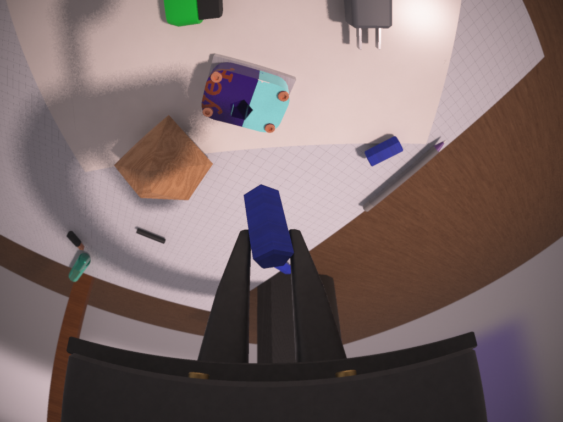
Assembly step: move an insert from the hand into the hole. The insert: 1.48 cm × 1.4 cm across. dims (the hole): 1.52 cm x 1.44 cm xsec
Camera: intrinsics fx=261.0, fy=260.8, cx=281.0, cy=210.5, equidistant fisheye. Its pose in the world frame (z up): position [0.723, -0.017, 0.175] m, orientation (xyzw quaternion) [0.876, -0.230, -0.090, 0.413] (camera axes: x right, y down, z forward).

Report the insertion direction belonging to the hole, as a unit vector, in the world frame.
[0.00, 0.00, -1.00]

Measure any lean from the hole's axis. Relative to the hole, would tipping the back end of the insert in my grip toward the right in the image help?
No

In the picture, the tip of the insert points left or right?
left

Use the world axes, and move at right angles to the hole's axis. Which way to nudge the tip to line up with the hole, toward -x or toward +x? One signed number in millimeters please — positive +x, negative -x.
-12.9

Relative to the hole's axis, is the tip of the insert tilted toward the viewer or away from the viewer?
toward

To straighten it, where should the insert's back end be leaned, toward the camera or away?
It should be leaned toward the camera.

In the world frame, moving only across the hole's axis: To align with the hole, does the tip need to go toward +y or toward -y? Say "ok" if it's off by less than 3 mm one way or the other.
+y

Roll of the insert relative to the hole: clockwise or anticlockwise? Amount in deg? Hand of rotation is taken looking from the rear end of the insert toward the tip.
anticlockwise, 19 deg

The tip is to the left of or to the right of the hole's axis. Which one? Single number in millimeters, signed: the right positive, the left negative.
15.0

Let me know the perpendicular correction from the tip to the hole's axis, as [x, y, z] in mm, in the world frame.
[-12.9, 7.9, 0.0]
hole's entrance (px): (240, 110)
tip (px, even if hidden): (260, 194)
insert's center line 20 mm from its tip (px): (268, 234)
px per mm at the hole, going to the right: 1.5
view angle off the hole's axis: 28 deg
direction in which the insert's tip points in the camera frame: [-0.19, -0.80, 0.56]
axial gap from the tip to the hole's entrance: 75.0 mm
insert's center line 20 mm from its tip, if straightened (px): (260, 233)
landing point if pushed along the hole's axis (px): (264, 110)
